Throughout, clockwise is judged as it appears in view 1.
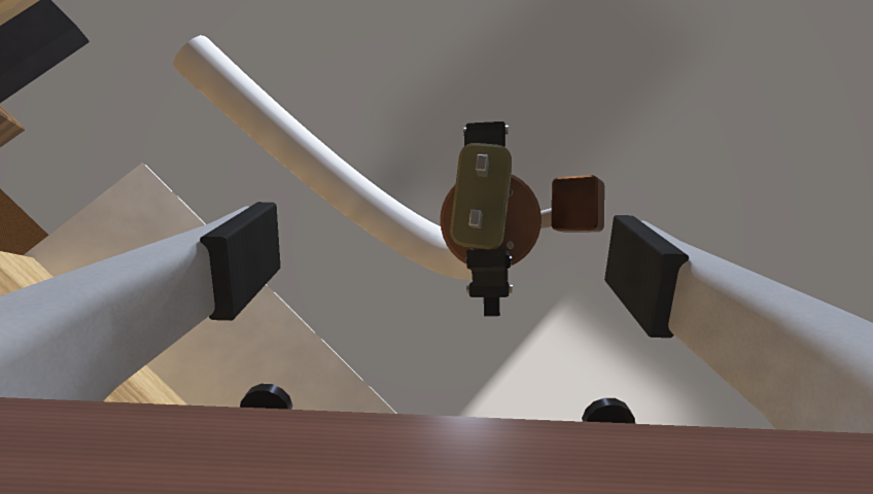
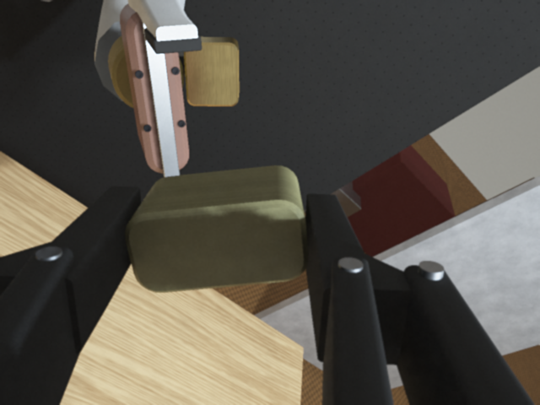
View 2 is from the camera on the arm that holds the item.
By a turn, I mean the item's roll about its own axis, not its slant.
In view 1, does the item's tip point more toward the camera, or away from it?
Toward
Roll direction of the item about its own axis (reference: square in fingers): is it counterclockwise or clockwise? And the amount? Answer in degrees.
8° clockwise
